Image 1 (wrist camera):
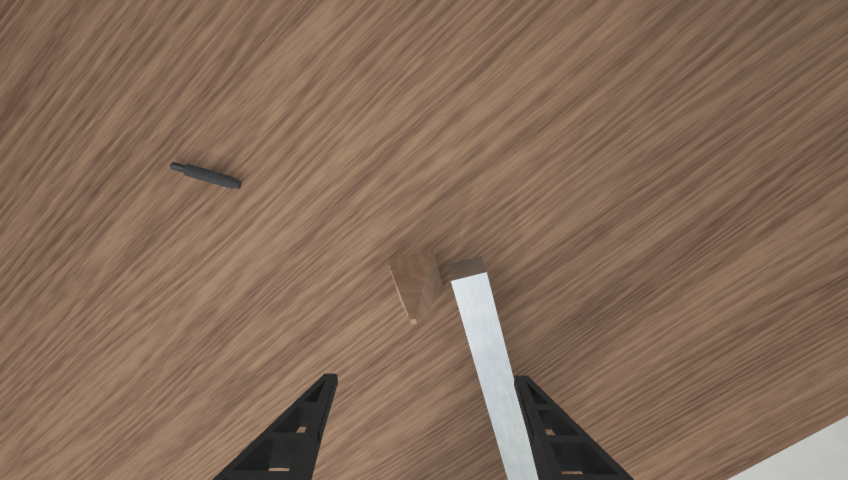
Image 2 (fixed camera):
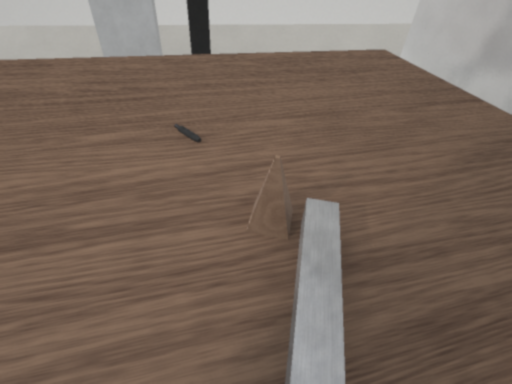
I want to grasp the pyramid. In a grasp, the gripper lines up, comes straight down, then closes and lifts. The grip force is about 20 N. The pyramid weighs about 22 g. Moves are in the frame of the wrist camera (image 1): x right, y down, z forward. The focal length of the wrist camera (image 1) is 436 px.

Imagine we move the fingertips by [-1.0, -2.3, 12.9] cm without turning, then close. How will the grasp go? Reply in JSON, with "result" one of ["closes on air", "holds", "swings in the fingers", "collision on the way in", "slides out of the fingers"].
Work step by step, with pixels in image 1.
Open fingertips: [360, 285] and [460, 286]
Their height above the table: 5.0 cm
Way in: clear.
Between the pads: nothing. They close 0.5 cm to the side of it.
Answer: {"result": "closes on air"}

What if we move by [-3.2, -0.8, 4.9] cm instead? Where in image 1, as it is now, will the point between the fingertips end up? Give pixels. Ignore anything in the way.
[362, 332]

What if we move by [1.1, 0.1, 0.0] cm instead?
[454, 380]

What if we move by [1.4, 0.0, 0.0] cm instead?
[461, 379]

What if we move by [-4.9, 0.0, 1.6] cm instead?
[311, 367]

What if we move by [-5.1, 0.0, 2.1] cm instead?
[309, 363]

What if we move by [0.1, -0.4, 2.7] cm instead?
[427, 351]

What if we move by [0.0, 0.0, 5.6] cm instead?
[425, 344]

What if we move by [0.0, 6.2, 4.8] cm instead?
[425, 472]
